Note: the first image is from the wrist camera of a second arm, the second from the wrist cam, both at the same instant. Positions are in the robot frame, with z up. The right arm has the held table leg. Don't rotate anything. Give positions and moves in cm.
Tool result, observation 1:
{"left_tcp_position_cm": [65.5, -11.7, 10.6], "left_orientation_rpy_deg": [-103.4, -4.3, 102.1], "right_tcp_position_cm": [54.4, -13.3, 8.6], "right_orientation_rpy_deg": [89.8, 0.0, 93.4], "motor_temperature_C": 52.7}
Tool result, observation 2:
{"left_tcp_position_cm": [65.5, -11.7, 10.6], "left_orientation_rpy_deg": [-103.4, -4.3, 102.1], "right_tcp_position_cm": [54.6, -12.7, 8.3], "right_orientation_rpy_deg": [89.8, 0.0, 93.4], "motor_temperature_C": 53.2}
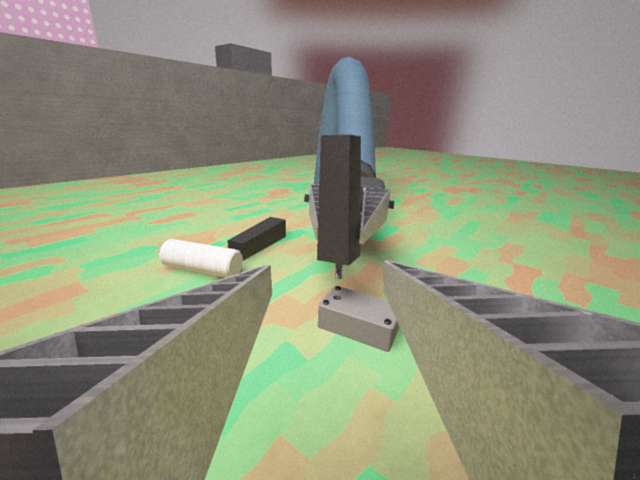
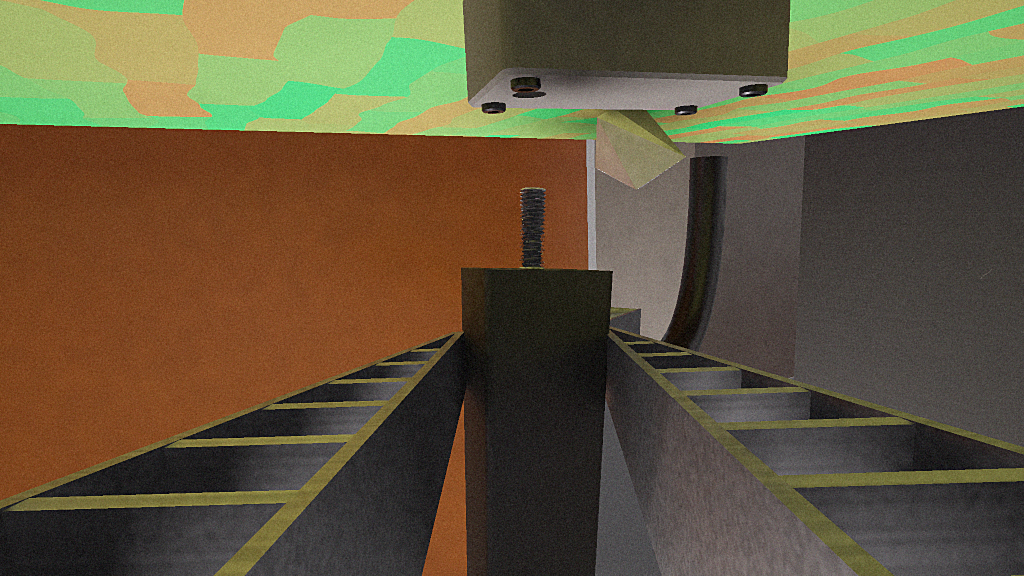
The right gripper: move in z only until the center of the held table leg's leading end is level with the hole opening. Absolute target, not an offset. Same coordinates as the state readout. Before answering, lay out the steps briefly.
Now at [54.6, -12.7, 8.3]
Move by [0.0, 0.0, -2.0]
x: 54.6 + 0.0 = 54.6
y: -12.7 + 0.0 = -12.7
z: 8.3 - 2.0 = 6.3
Answer: [54.6, -12.7, 6.3]
